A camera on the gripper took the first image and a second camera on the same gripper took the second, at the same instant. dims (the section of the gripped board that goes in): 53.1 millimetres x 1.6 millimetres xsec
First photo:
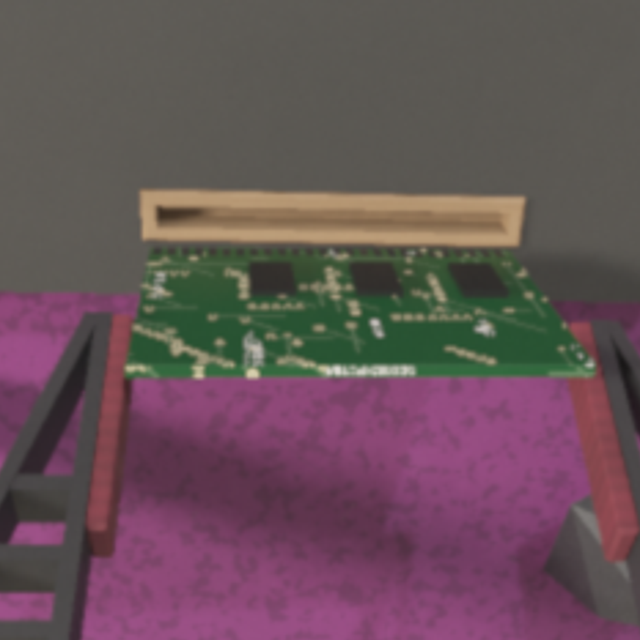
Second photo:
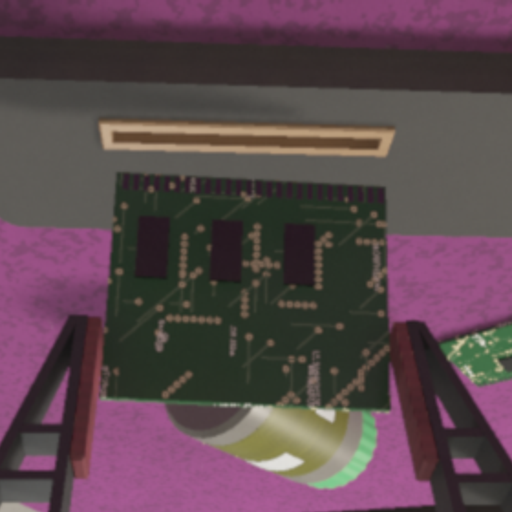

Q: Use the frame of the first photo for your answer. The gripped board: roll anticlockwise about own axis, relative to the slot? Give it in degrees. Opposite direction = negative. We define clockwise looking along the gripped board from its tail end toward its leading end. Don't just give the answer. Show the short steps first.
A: Across its leading end, its midline runs from (155, 252) to (503, 254)
Matched to the slot, that would run from (155, 252) to (503, 254)
So it's rolled about 0°
So: 0

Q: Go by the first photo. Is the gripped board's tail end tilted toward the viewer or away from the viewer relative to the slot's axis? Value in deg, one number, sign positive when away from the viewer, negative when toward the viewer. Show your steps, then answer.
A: If it were straight, the gripped board would be seen about 21° from end-on
It's seen about 17° from end-on
Its tail end leans 21 - 17 = 4° toward the viewer, so its leading end points away from the viewer
So: -4

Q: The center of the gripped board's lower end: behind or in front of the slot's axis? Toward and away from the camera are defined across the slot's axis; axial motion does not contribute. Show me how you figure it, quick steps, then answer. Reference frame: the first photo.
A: The first photo: leading end at (331, 253), slot at (333, 220)
The second photo: leading end at (251, 180), slot at (246, 140)
Let g be the gap along the axis, d the offset away from the first photo's camera, and s the offset to the right in the first photo
s ≈ -0.9 mm
In the first photo it looks 4.7 mm out along the axis: 0.33 g + 0.94 d + 0.01 s = 4.7
In the second photo it looks 7.4 mm out along the axis: 0.76 g - 0.65 d + 0.04 s = 7.4
Solving: g = 10.8 mm, d = 1.2 mm
So: behind

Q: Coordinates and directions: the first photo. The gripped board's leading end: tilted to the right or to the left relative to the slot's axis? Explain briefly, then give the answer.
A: Leading end at (331, 253)
30 mm back along its center line: (350, 322)
If it were straight, that would be at (341, 340)
The difference has a component of 11.2 px to the right
At about 7.98 px/mm, that's 11.2 / 7.98 = 1.4 mm
Its tail end leans asin(1.4 / 30) = 3° that way, so its leading end points to the left
So: left

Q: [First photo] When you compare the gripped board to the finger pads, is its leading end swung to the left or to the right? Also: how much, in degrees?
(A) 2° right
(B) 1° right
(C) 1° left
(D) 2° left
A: D
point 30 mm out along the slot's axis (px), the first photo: (343, 296)
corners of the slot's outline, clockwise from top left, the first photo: (155, 205), (510, 212), (507, 234), (156, 227)
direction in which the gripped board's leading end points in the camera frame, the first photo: [-0.07, -0.48, 0.88]
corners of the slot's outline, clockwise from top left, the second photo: (110, 130), (382, 138), (378, 150), (112, 143)
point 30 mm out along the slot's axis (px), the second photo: (249, 269)
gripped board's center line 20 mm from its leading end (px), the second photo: (249, 273)
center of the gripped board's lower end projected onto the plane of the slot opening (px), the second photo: (250, 136)
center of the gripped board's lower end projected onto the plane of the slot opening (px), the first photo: (328, 228)
